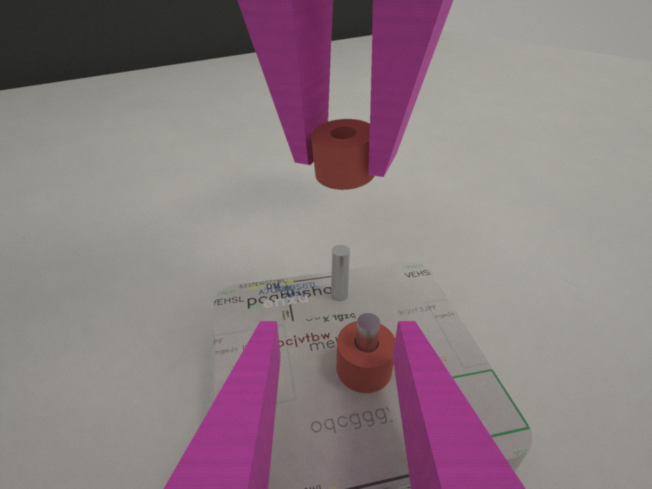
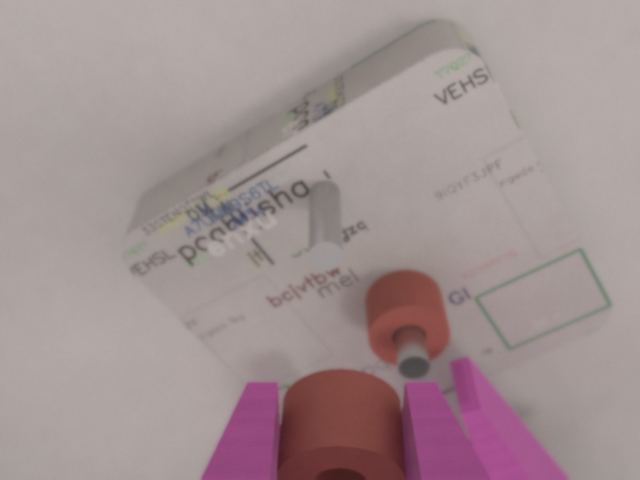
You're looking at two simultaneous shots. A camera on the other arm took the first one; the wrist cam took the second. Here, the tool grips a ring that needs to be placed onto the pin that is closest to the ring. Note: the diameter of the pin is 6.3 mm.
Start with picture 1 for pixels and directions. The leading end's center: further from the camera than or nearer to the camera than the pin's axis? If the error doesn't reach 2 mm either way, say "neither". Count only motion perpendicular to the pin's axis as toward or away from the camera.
Nearer
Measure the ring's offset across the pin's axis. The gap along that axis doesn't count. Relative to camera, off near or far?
Near
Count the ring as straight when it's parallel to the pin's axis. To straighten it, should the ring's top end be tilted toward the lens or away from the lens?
Away from the lens, 5 degrees.
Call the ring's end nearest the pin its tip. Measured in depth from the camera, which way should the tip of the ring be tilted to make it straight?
Toward the camera
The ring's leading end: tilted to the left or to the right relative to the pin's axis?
Right
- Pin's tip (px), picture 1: (340, 250)
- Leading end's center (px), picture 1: (345, 173)
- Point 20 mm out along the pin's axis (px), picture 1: (342, 199)
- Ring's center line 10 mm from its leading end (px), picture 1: (343, 141)
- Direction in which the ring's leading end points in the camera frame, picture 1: [0.08, 0.74, 0.66]
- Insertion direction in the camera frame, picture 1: [0.00, 0.80, 0.60]
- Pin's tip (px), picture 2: (326, 256)
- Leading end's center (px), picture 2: (341, 404)
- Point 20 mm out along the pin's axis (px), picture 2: (327, 333)
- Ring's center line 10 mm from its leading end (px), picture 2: (340, 466)
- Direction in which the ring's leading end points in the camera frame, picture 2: [0.04, -0.66, 0.75]
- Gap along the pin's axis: 31 mm
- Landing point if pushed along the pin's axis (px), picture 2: (336, 274)
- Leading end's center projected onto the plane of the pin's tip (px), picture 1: (342, 258)
